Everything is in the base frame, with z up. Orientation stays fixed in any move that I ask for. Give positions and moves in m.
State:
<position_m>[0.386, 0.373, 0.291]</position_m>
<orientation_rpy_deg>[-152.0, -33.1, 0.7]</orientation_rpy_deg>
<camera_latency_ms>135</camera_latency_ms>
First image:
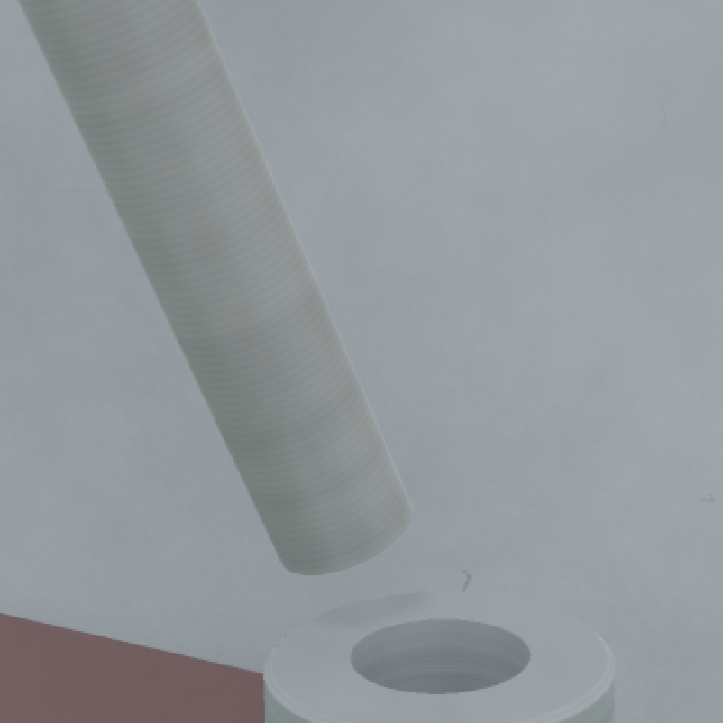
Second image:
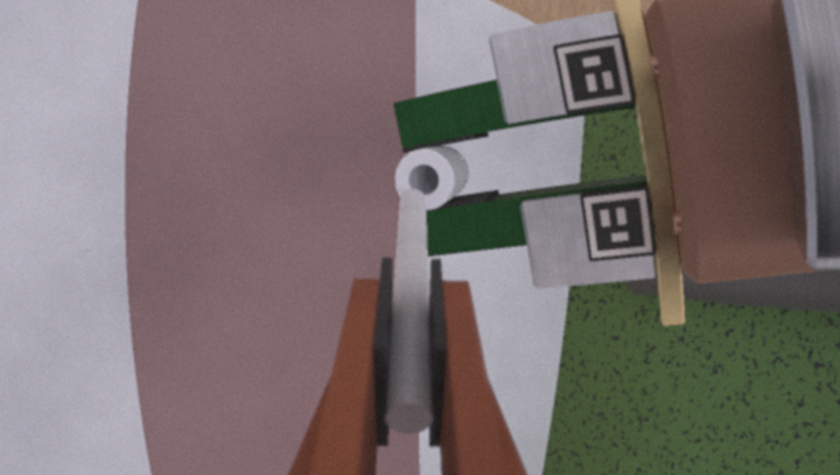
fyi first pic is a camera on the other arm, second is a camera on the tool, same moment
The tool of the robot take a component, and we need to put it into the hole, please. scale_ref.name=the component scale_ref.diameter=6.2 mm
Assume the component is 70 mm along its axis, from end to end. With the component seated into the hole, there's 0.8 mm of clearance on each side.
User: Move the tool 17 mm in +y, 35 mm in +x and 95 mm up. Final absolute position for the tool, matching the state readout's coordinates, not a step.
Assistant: [0.421, 0.390, 0.386]
